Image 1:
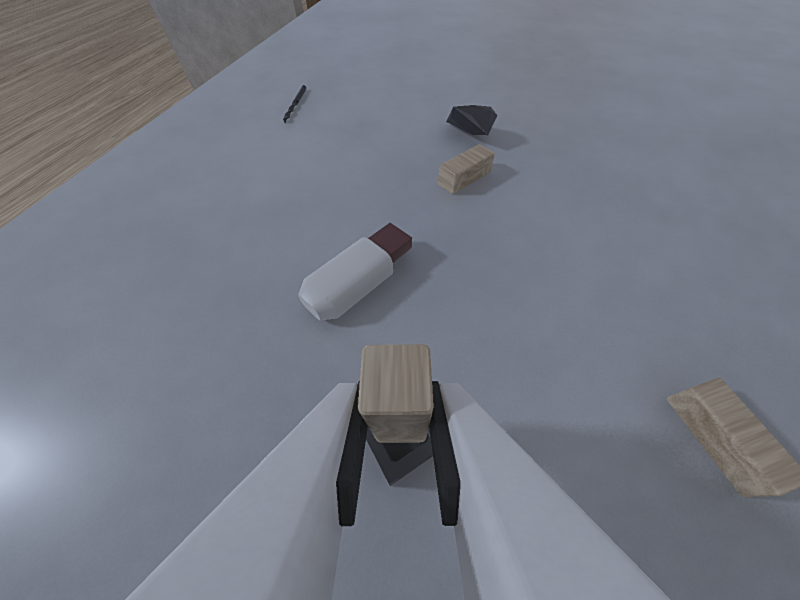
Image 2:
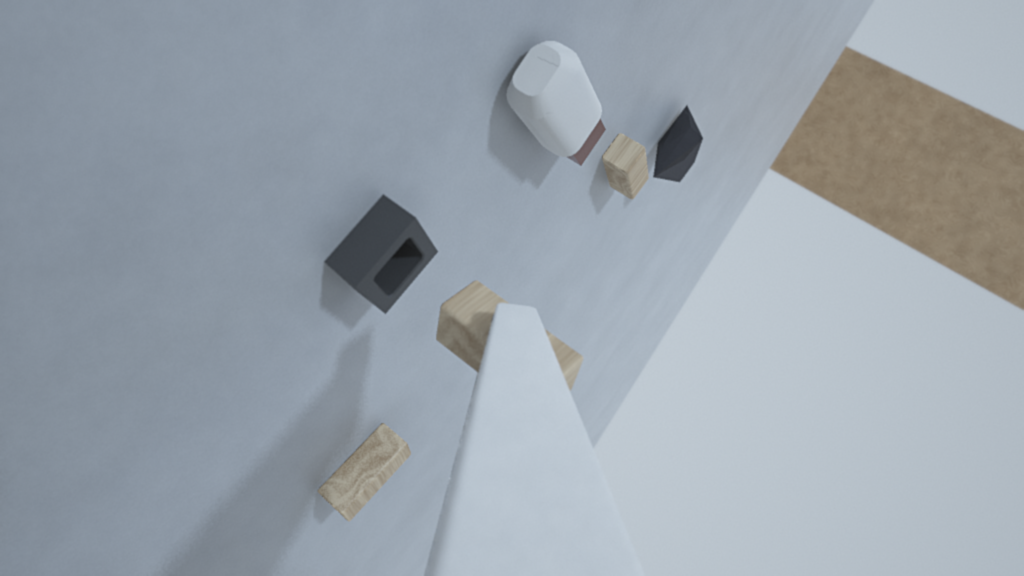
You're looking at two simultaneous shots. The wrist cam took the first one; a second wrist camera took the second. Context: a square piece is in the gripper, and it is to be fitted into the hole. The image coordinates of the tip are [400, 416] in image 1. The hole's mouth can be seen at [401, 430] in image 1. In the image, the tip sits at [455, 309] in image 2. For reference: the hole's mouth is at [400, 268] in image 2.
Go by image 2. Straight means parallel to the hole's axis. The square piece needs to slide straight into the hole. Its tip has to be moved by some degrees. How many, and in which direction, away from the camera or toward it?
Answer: 2 degrees, toward the camera.
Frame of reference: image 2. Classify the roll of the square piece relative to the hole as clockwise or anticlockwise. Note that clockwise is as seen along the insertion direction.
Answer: clockwise
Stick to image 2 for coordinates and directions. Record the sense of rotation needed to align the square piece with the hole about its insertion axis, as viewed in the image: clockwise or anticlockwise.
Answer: anticlockwise
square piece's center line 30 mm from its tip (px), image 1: [396, 379]
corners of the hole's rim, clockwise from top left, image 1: [371, 422], [407, 400], [431, 438], [393, 463]
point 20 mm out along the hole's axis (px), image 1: [401, 414]
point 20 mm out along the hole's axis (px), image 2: [462, 315]
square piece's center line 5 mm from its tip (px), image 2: [471, 321]
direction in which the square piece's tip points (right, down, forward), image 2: [-0.77, -0.54, 0.35]
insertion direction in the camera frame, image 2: [-0.77, -0.55, 0.32]
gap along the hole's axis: 18 mm
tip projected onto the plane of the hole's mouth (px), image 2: [400, 267]
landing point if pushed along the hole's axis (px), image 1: [400, 430]
